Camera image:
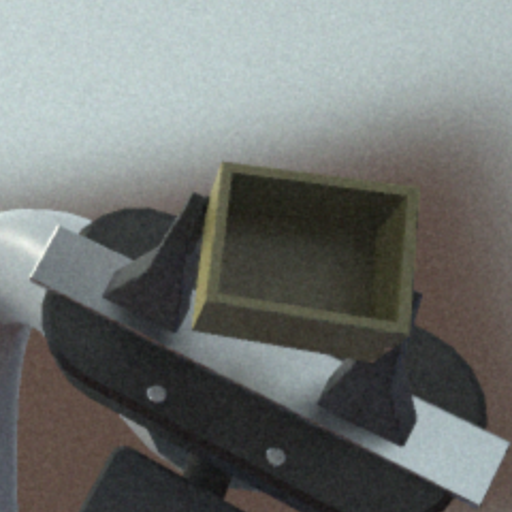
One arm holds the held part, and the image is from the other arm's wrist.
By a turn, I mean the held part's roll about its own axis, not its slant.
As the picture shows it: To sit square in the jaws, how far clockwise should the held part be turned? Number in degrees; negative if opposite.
+19
